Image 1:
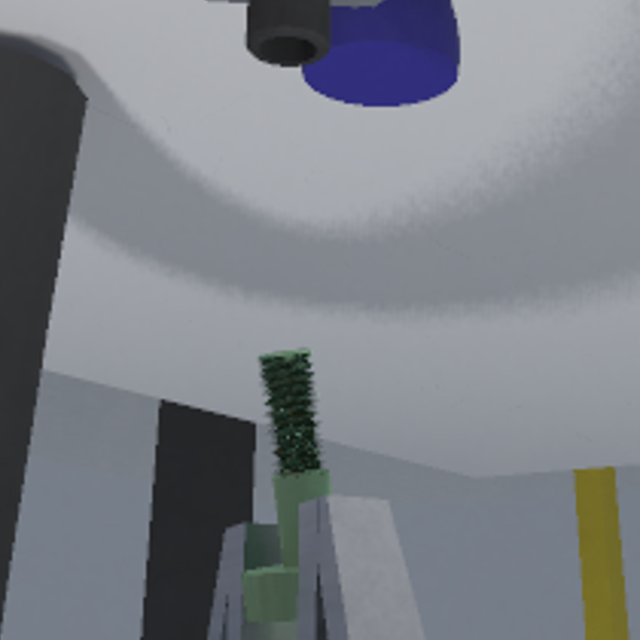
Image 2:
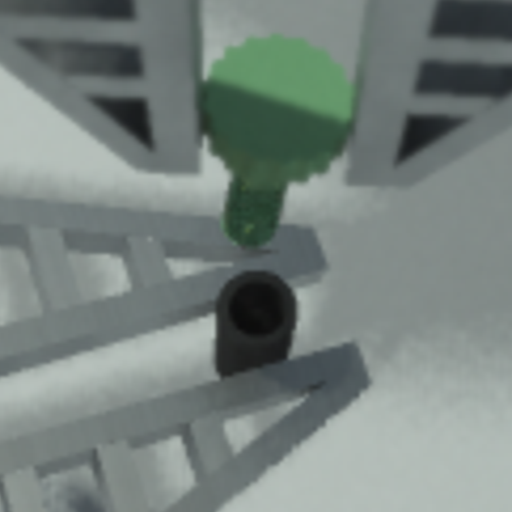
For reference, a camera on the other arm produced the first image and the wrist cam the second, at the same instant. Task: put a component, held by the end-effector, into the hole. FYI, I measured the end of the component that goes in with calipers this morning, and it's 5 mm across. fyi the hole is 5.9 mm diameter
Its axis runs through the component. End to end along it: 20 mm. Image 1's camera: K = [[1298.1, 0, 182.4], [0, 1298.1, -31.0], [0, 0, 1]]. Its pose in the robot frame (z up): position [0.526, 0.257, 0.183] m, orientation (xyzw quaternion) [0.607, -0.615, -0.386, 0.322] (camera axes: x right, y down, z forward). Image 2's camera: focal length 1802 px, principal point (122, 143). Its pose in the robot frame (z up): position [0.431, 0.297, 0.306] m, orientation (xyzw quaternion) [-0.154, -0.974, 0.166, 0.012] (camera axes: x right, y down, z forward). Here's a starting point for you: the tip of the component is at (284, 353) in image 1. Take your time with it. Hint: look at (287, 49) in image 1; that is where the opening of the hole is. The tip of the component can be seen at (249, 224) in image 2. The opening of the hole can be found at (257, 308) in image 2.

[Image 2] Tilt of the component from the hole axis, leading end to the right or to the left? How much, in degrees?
5° left

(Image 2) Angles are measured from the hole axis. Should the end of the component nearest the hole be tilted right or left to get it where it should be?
right

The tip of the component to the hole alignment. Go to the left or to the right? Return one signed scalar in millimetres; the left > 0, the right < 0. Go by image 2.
-2

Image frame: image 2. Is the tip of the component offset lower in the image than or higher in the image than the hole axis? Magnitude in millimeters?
0 mm

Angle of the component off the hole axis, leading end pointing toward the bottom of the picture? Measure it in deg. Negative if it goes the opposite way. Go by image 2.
12

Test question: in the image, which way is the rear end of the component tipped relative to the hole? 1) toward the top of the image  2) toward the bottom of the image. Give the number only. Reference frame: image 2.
1
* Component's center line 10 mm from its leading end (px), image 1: (300, 475)
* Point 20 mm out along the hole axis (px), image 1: (280, 243)
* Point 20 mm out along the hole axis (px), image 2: (264, 257)
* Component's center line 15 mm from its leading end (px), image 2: (270, 133)
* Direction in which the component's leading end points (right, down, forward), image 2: [-0.06, 0.52, 0.85]
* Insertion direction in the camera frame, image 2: [0.04, 0.32, 0.94]
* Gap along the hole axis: 30 mm
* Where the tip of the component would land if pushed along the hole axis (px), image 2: (240, 307)
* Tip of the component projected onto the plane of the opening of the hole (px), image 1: (294, 42)

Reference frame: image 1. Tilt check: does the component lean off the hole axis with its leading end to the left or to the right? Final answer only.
Left

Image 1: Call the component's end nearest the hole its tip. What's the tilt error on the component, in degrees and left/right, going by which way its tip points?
10° left
